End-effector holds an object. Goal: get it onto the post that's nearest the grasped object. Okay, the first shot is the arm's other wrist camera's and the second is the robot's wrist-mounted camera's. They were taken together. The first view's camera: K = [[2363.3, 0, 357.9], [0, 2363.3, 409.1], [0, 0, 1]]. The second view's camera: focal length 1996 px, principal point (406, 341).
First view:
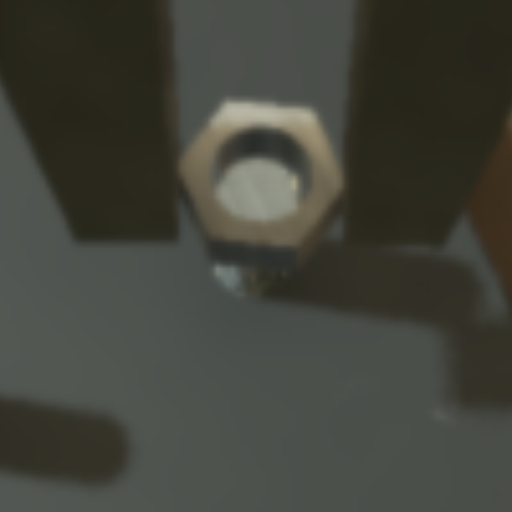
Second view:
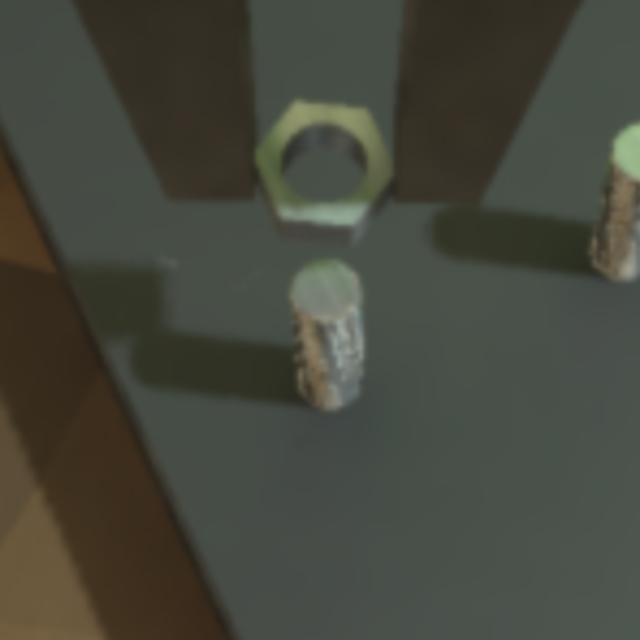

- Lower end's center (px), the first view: (261, 203)
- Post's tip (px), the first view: (258, 196)
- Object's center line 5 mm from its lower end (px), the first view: (261, 173)
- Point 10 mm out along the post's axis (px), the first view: (264, 156)
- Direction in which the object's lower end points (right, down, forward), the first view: [-0.04, 0.29, 0.96]
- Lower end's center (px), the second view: (324, 187)
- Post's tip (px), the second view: (325, 289)
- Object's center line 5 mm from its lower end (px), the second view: (324, 163)
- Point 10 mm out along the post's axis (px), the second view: (321, 234)
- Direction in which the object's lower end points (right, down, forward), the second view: [-0.04, 0.29, 0.96]
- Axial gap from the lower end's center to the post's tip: 11.2 mm
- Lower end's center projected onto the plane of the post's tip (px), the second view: (327, 250)
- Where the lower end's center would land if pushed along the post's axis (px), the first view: (255, 244)
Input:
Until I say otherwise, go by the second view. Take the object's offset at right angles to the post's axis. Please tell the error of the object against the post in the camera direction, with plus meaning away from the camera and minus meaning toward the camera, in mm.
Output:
+3.5 mm
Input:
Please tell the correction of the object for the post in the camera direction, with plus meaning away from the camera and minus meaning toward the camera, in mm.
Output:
-3.5 mm
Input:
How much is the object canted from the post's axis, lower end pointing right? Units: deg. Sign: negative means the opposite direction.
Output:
-1
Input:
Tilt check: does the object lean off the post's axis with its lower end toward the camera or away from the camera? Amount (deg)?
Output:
Away, 7 degrees
